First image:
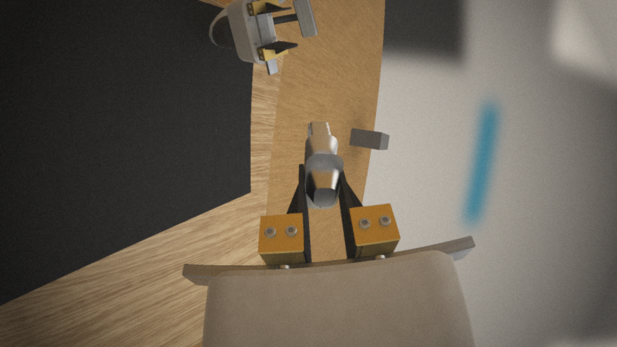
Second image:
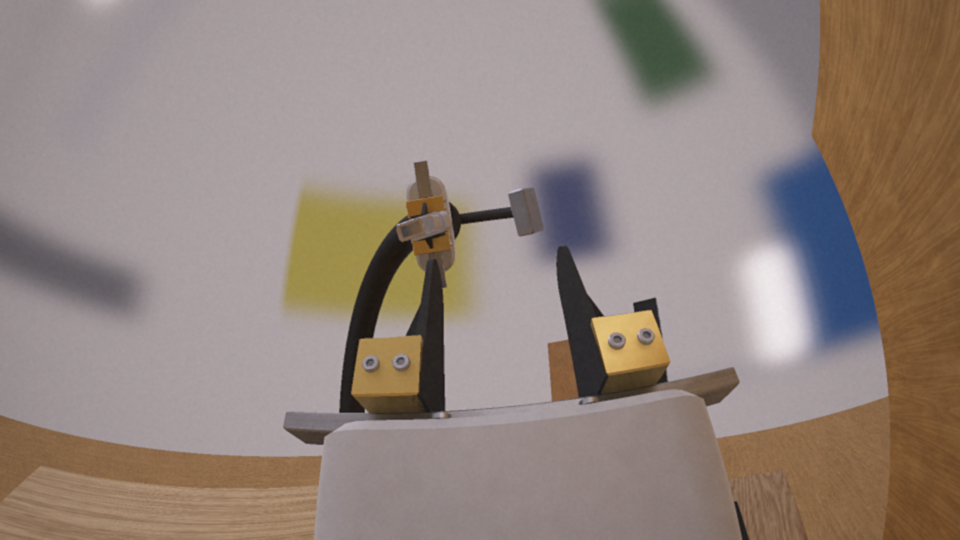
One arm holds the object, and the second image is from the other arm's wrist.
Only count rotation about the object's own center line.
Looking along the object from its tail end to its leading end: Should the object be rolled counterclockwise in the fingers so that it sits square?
yes

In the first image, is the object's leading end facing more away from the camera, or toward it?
away

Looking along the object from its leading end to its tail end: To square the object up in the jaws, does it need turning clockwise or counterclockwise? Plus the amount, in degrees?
clockwise, 9.3°

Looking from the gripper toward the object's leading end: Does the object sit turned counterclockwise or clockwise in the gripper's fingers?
clockwise

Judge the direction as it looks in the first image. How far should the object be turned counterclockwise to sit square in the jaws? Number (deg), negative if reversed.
9.3
